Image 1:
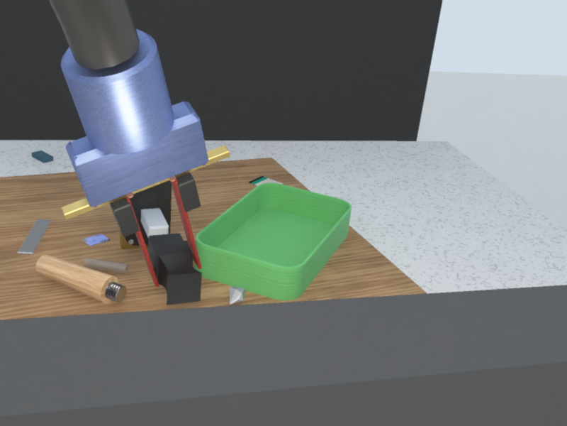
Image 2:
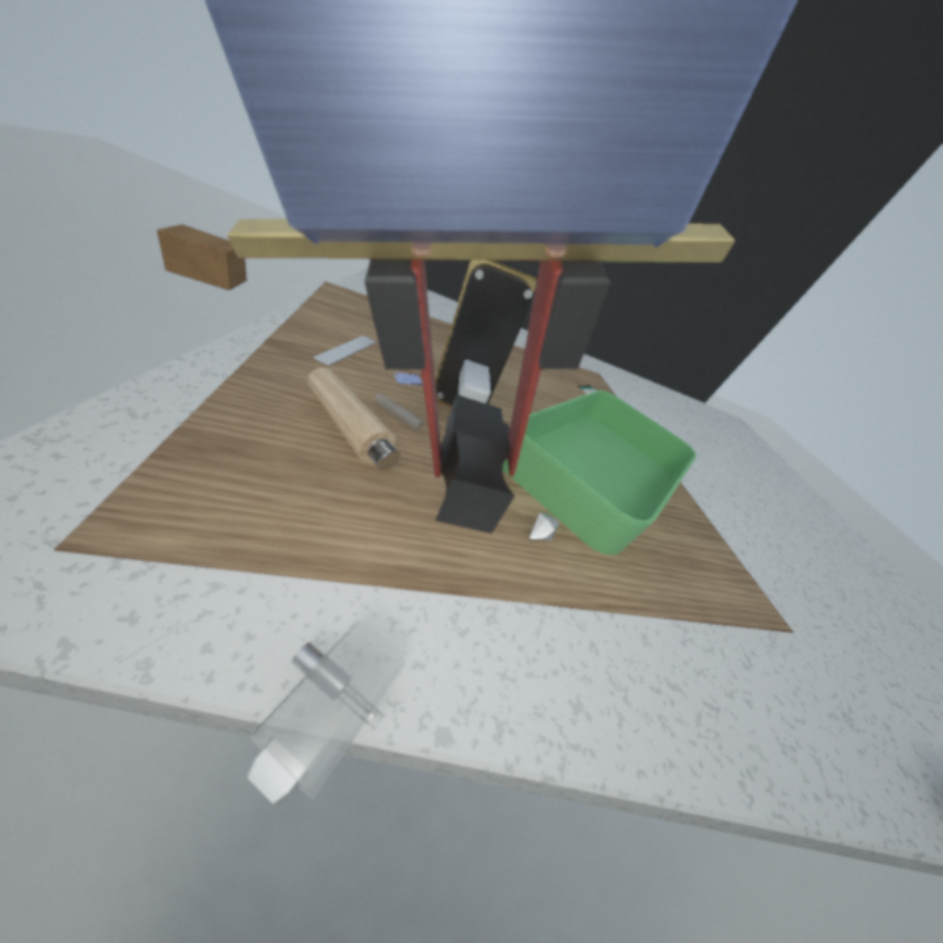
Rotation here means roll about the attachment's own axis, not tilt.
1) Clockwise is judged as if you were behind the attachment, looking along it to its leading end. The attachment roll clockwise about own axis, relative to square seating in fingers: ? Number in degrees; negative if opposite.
18.6

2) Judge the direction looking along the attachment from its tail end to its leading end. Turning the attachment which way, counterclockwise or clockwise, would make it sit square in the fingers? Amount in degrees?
18.6 degrees counterclockwise

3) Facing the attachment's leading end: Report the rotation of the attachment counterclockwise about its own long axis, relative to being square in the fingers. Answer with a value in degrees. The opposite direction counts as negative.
18.6

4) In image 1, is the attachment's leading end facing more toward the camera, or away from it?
Away

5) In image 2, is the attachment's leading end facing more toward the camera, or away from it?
Away
